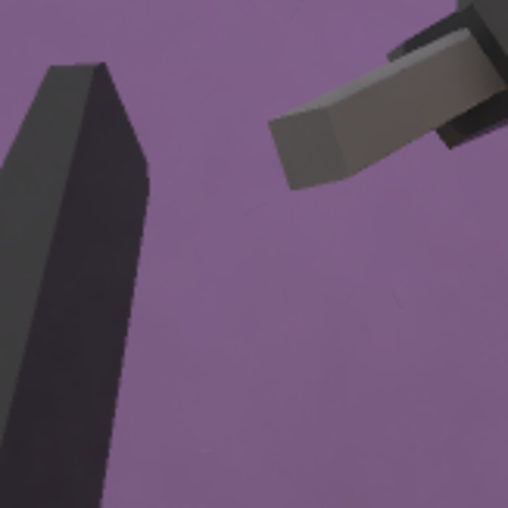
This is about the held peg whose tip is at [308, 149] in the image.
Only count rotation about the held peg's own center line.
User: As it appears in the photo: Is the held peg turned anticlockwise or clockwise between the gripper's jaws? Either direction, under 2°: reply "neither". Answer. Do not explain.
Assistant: clockwise
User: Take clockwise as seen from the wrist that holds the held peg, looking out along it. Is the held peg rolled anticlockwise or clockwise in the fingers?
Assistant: anticlockwise
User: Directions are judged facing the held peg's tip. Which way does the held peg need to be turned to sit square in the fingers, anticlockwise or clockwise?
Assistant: anticlockwise
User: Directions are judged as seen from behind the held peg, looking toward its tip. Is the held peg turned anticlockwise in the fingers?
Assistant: yes
